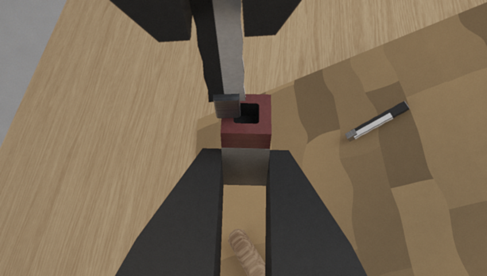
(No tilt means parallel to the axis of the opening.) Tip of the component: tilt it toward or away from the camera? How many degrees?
Toward, 9°
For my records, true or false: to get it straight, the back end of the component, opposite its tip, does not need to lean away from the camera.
False
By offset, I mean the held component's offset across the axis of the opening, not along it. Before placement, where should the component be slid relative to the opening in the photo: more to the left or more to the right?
It should be slid more to the right.
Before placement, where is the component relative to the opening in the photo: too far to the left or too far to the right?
It's too far to the left.
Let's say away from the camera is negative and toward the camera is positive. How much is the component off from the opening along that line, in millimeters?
-1 mm
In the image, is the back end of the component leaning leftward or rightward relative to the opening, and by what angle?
Leftward, 2°
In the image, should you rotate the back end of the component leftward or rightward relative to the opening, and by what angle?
Rightward, 2°
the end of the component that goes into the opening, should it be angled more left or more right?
left
